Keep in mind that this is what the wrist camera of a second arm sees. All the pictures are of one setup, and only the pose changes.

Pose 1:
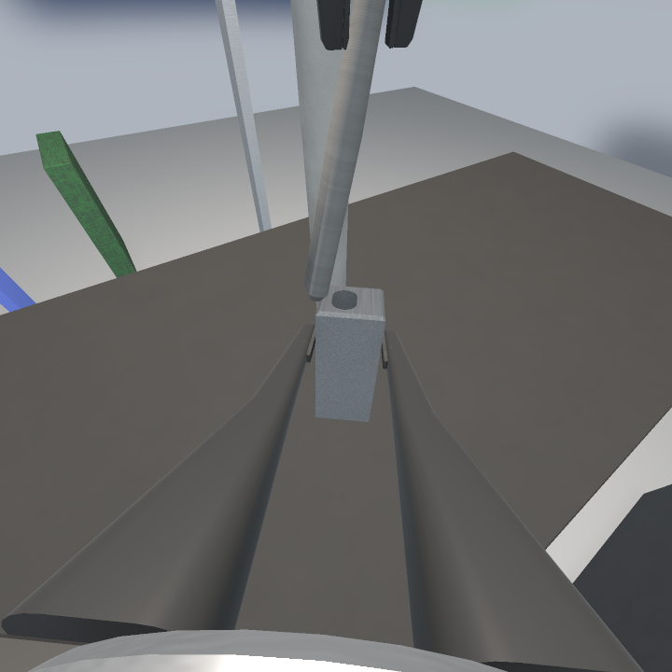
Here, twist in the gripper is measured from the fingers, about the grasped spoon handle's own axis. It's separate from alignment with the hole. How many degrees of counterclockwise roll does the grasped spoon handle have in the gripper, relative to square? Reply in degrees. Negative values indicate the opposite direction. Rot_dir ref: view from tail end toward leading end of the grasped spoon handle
-0.5
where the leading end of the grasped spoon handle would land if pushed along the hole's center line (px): [314, 297]
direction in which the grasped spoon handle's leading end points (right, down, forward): [-0.21, 0.77, 0.61]

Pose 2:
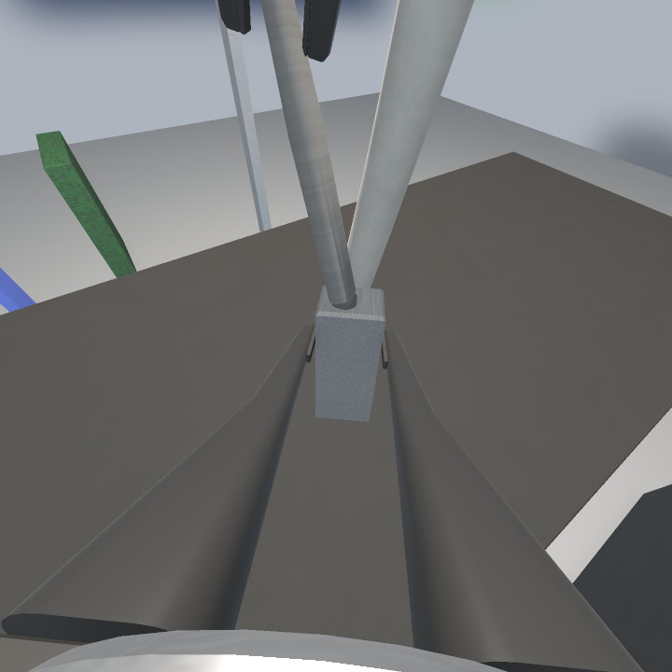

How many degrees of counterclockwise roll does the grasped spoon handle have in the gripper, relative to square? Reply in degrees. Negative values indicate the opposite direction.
-7.2
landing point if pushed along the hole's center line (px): [344, 304]
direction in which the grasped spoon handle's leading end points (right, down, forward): [0.20, 0.80, 0.57]

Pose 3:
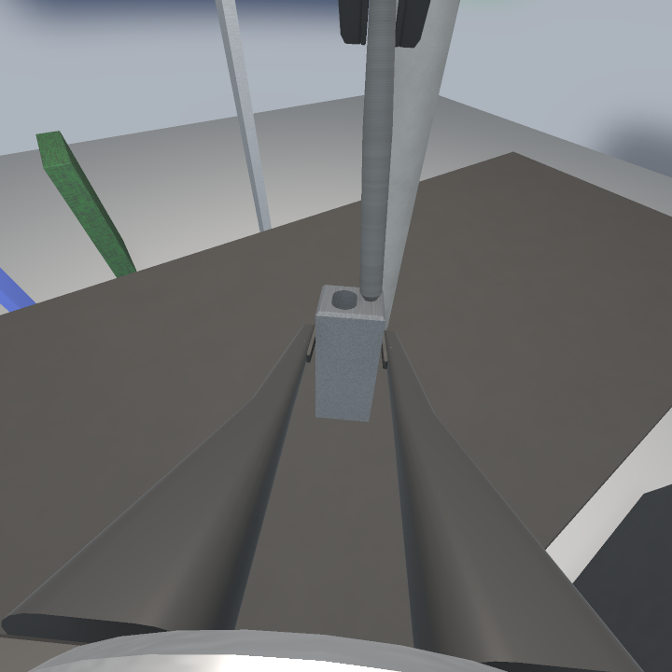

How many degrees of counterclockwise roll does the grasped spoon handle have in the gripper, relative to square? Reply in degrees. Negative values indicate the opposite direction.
0.0
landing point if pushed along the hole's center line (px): [370, 298]
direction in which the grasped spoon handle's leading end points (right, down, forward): [0.02, 0.79, 0.61]

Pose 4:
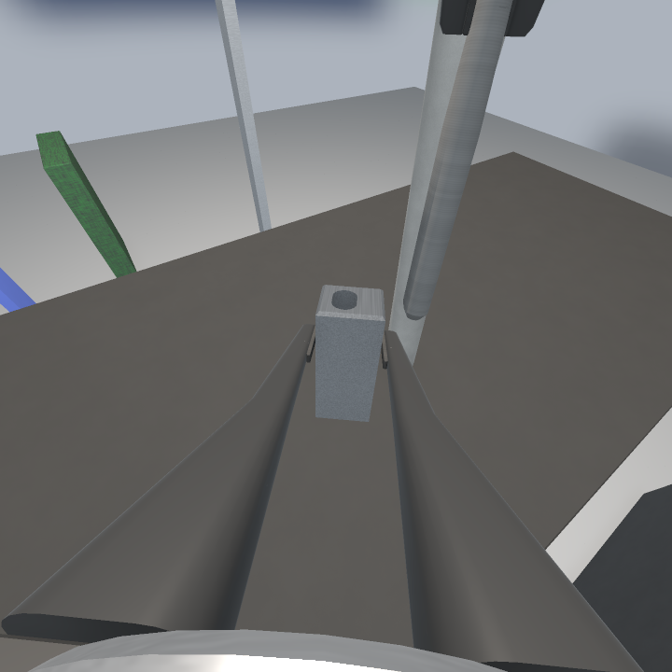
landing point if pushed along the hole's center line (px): [412, 319]
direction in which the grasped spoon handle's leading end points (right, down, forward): [-0.08, 0.78, 0.62]

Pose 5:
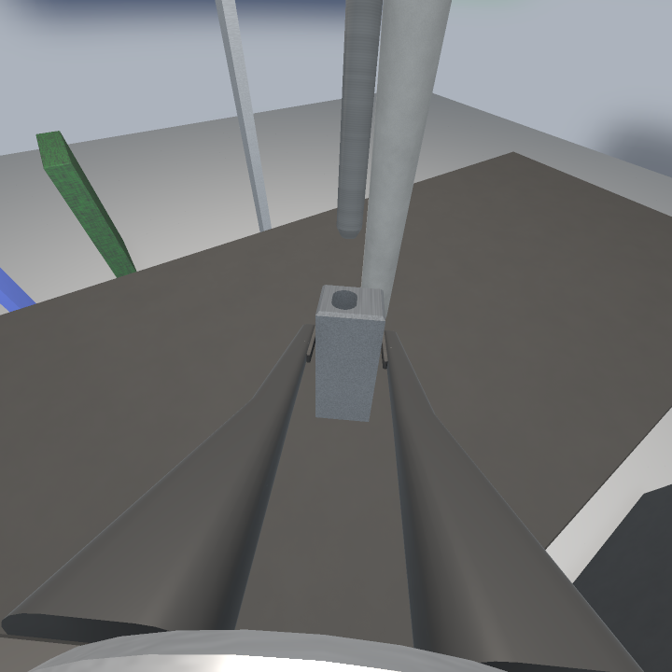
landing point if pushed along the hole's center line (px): [344, 299]
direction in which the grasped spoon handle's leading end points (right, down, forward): [-0.05, 0.78, 0.62]

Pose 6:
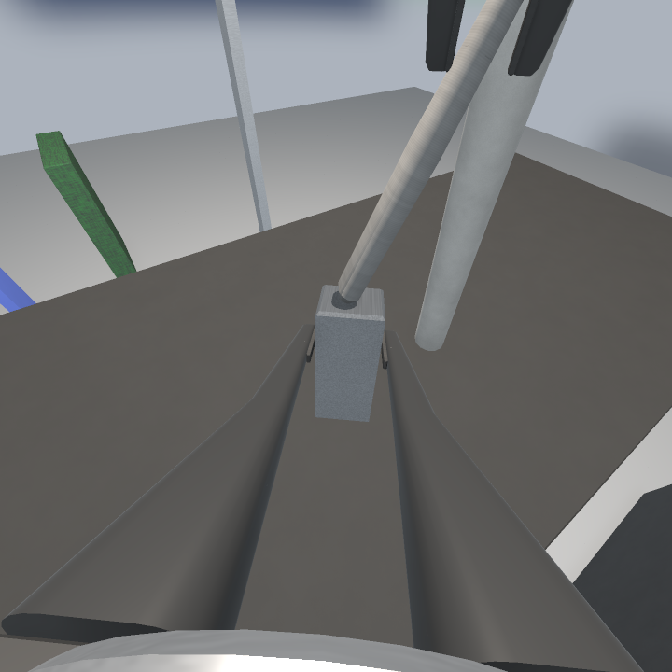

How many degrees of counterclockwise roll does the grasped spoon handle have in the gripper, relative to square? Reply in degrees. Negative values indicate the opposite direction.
19.6
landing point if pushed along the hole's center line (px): [344, 299]
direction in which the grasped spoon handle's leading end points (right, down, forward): [-0.40, 0.66, 0.64]

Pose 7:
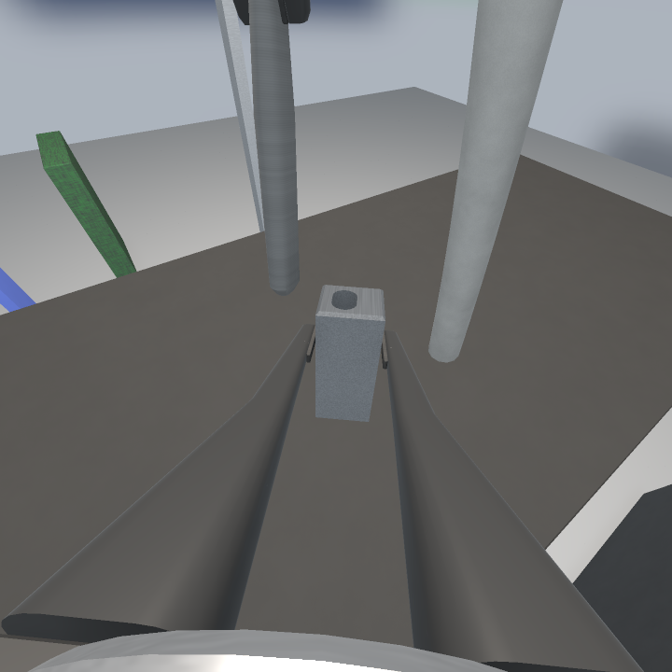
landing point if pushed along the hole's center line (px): [285, 297]
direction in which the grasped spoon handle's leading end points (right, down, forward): [-0.06, 0.78, 0.62]

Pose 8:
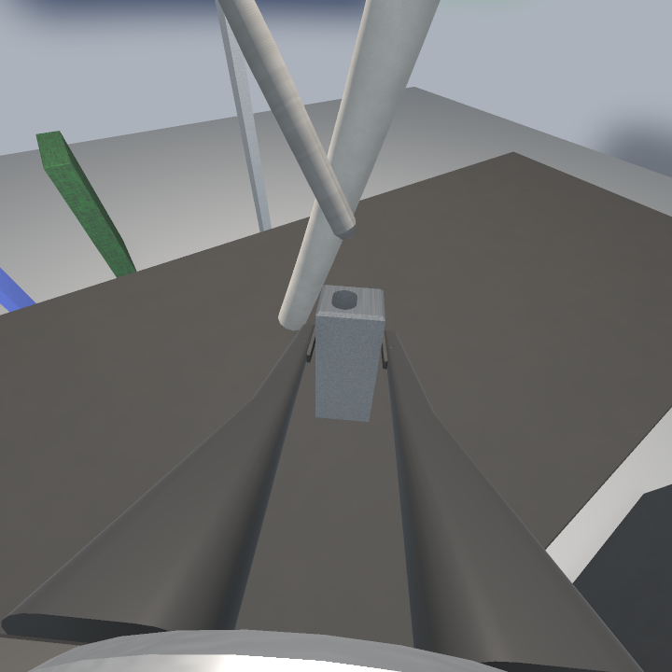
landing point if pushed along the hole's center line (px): [344, 292]
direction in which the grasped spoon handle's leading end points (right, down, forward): [0.44, 0.71, 0.54]
